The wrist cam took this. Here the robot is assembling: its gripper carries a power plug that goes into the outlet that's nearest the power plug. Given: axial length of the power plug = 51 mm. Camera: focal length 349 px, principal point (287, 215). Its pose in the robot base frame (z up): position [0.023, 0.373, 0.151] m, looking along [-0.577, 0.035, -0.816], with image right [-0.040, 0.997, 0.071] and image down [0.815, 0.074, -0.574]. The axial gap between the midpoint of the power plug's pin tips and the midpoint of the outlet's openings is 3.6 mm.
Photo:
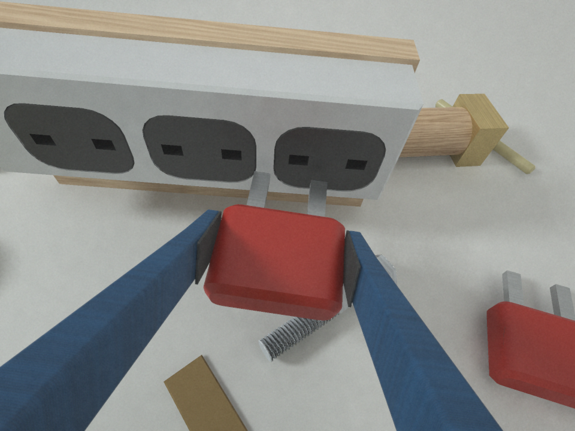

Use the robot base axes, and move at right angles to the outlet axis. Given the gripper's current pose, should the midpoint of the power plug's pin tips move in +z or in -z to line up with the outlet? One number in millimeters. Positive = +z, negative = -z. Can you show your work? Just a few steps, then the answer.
Move right ≈ 14.1 mm, along [0.00, 0.99, 0.12]
Move away from the camera ≈ -5.2 mm, along [0.00, 0.12, -0.99]
z: 14.1 × 0.12 + -5.2 × -0.99 = 6.8 mm
Final answer: 6.8
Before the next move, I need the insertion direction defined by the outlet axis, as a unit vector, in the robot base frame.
[-1.00, 0.00, 0.00]
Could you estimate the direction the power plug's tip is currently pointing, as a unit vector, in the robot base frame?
[-1.00, 0.08, 0.05]
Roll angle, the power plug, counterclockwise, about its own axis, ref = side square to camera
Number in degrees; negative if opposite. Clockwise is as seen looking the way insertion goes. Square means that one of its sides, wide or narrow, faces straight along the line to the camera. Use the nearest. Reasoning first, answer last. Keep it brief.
Across its tip, its midline runs from (254, 173) to (326, 184)
Square to the camera, that would run from (254, 173) to (326, 184)
So it's rolled about 0°
Final answer: 0
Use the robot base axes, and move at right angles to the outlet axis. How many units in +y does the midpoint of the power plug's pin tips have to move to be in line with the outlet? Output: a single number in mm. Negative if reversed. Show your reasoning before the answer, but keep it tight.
Move right ≈ 14.1 mm, along [0.00, 0.99, 0.12]
Move away from the camera ≈ -5.2 mm, along [0.00, 0.12, -0.99]
y: 14.1 × 0.99 + -5.2 × 0.12 = 13.3 mm
Final answer: 13.3
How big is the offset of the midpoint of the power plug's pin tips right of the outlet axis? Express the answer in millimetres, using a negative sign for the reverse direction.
-14.1
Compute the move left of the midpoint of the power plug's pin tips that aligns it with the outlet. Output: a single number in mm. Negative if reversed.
-14.1
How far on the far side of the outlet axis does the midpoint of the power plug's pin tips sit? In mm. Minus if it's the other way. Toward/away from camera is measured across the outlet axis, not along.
5.2
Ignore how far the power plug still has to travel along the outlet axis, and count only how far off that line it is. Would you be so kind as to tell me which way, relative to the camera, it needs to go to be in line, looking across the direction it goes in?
Toward the camera
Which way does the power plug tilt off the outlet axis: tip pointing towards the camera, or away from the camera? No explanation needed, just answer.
Towards
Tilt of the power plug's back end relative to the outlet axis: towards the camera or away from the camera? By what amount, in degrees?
Away, 2°
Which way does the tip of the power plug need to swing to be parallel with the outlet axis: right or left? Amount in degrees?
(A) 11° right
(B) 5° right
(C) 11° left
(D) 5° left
D
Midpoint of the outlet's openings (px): (327, 162)
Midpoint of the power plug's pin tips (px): (290, 178)
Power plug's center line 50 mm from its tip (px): (271, 303)
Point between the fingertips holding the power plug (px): (281, 238)
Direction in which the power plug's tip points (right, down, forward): [0.12, -0.83, 0.54]
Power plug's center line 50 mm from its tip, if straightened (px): (284, 302)
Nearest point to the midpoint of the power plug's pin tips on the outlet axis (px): (327, 169)
